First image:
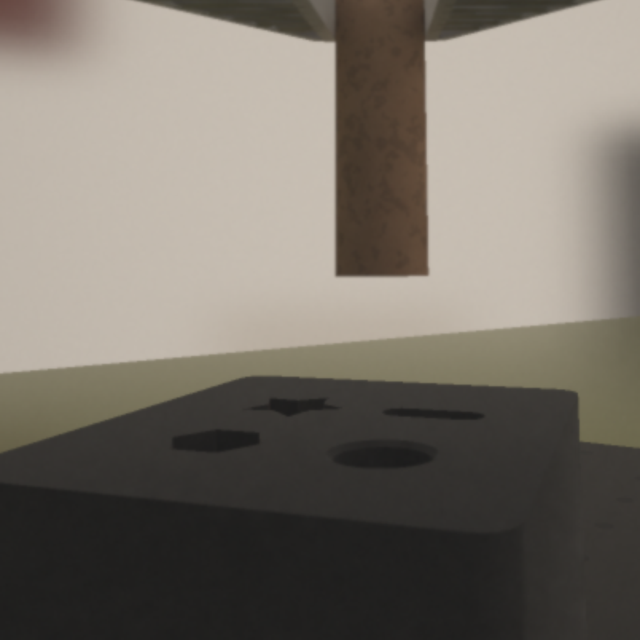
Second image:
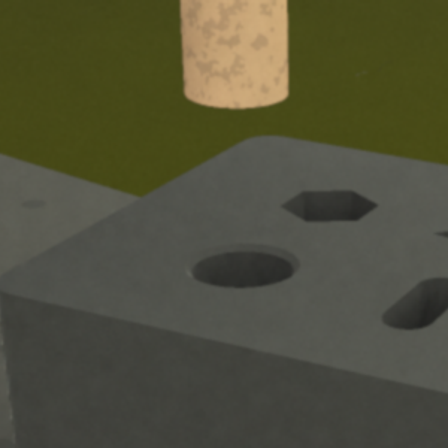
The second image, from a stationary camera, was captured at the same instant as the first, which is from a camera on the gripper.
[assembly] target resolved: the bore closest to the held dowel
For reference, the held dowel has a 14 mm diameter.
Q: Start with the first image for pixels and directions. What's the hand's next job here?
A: It's lined up and straight, so push it straight in.
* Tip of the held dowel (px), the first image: [381, 275]
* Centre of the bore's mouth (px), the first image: [382, 453]
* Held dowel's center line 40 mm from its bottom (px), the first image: [379, 15]
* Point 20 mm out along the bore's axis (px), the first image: [381, 312]
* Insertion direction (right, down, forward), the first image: [0.01, 0.99, -0.12]
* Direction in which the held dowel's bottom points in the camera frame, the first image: [0.01, 0.99, -0.13]
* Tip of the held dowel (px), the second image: [236, 92]
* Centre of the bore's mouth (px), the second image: [242, 264]
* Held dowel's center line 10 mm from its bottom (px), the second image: [234, 18]
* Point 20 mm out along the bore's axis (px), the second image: [237, 130]
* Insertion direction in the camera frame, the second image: [-0.03, 0.87, 0.49]
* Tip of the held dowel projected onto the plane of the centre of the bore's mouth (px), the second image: [243, 265]
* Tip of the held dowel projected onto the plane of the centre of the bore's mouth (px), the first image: [382, 452]

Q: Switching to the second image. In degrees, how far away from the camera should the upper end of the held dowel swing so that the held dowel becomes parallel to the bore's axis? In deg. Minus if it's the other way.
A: 0
